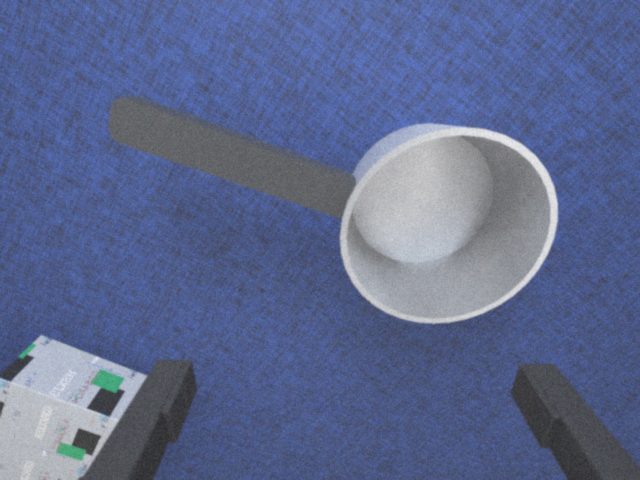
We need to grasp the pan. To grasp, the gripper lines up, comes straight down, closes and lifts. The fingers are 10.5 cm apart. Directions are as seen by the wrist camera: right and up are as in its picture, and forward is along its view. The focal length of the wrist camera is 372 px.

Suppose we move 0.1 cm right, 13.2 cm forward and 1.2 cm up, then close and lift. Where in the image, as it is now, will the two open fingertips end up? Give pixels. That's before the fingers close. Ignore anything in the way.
(261, 286) and (415, 288)

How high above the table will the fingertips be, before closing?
2.4 cm

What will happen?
A finger hits the pan on the way in.
